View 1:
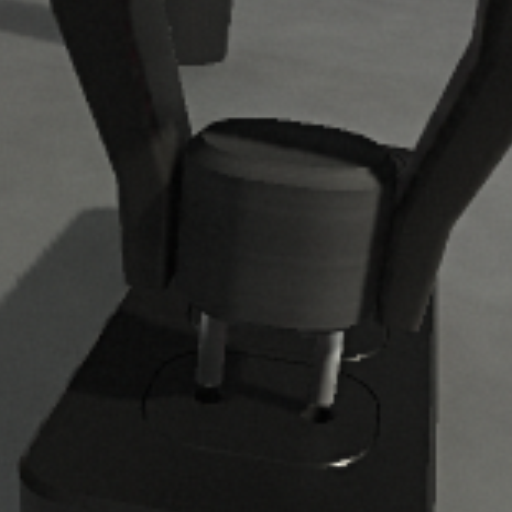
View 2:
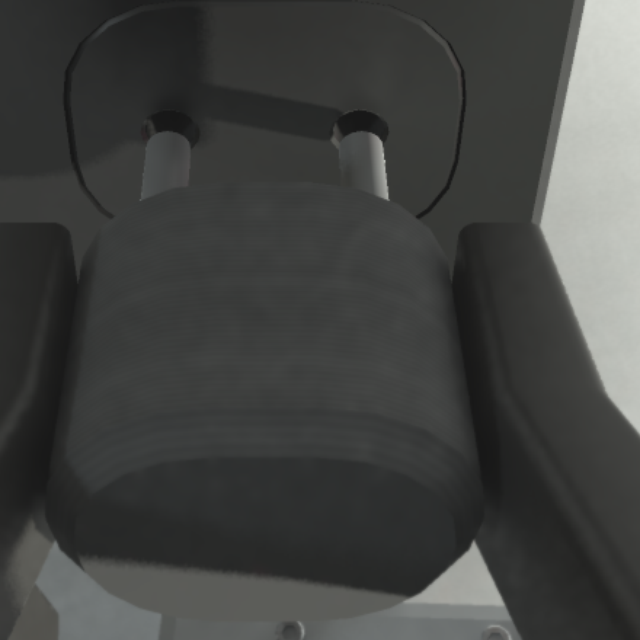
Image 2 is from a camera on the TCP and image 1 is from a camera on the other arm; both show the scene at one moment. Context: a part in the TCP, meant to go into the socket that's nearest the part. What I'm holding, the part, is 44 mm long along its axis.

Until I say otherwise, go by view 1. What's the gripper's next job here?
It's lined up and straight, so guide it straight in.

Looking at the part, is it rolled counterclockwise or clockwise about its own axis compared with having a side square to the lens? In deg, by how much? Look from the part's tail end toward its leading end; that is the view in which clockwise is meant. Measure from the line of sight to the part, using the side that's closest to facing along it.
Clockwise, 5°
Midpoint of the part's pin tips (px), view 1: (264, 392)
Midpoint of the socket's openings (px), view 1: (262, 403)
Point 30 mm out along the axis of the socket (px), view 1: (281, 242)
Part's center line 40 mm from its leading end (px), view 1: (290, 168)
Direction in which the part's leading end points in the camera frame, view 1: [-0.11, 0.86, 0.50]
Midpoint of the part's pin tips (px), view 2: (264, 144)
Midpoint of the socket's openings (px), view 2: (264, 132)
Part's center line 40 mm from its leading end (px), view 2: (264, 493)
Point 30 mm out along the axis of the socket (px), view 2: (265, 367)
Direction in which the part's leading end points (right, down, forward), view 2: [0.00, -0.65, 0.76]
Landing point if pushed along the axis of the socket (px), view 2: (264, 130)
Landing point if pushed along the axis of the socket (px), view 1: (262, 403)
